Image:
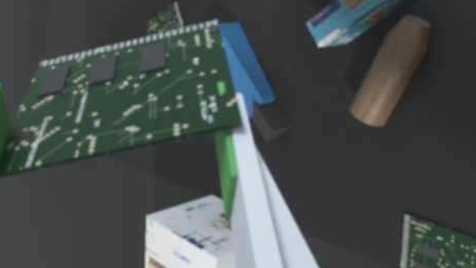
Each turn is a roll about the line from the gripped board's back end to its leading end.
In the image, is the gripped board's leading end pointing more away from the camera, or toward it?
Away
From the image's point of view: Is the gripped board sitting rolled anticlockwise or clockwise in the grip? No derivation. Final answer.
Anticlockwise
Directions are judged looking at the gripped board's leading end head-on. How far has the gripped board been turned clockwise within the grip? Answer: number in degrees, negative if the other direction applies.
15
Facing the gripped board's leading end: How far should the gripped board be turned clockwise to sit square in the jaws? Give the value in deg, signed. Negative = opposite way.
-15
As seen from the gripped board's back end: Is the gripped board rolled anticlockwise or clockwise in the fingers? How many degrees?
15 degrees anticlockwise
